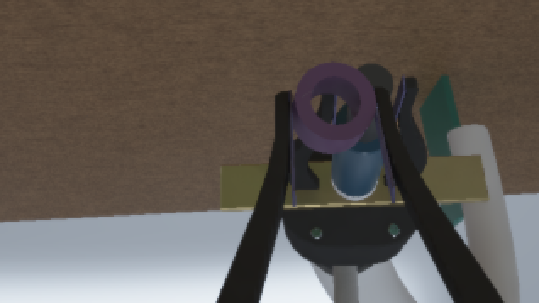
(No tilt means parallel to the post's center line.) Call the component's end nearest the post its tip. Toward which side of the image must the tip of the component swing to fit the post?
Right
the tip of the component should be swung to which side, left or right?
right
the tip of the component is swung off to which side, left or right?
left
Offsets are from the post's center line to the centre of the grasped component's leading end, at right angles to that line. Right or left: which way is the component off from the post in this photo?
It's off to the left.
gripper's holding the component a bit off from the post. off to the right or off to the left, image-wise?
to the left
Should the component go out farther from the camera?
Yes
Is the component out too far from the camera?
No
